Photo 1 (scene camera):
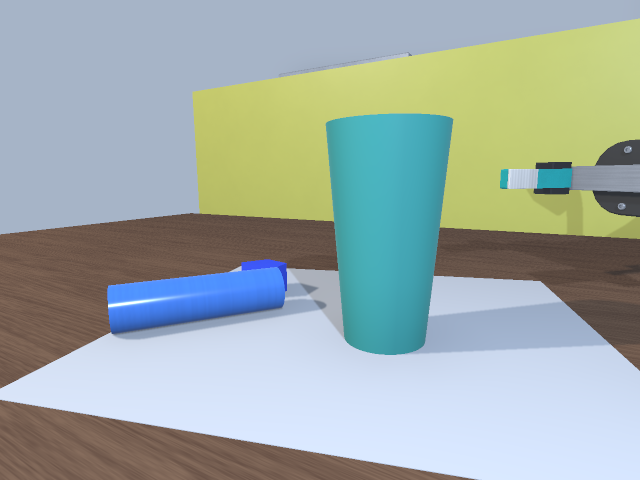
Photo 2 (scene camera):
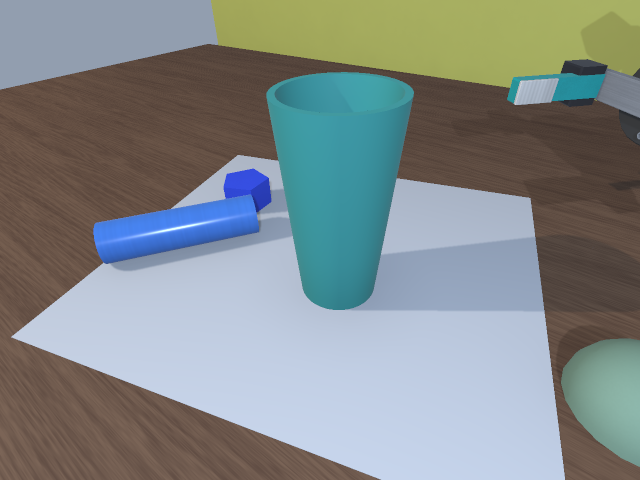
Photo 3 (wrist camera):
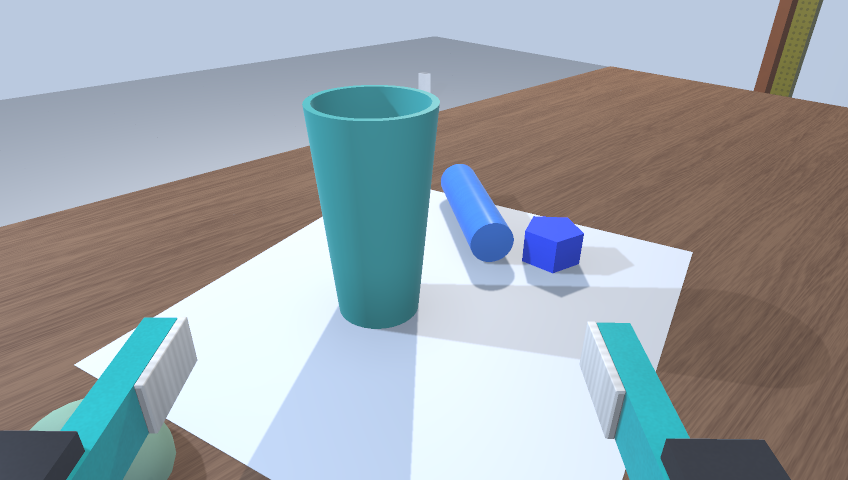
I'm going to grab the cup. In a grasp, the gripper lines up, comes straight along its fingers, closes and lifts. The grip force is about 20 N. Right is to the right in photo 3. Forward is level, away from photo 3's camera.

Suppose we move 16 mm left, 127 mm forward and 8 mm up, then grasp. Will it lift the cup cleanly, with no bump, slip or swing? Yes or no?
Yes

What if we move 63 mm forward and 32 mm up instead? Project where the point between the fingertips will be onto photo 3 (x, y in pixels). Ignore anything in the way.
(396, 150)

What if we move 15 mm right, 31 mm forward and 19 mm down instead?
(437, 326)

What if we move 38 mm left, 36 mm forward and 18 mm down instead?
(285, 315)
